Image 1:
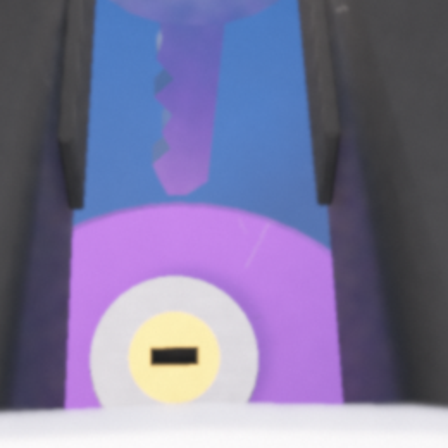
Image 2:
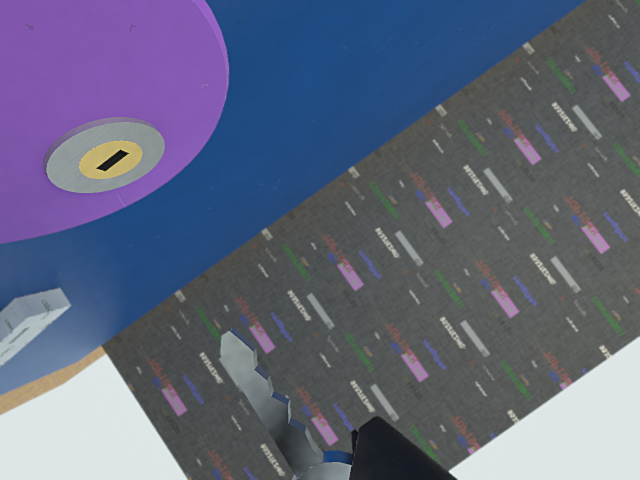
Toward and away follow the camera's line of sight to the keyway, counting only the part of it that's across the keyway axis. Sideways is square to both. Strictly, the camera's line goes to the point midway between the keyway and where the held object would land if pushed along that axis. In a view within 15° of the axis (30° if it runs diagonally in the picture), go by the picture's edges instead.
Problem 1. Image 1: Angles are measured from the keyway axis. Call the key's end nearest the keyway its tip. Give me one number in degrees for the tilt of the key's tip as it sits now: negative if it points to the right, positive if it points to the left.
+2°
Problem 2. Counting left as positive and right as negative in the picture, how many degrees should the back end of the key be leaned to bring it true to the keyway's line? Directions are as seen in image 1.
2°
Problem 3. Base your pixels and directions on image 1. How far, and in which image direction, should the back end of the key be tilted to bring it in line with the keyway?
2° to the left
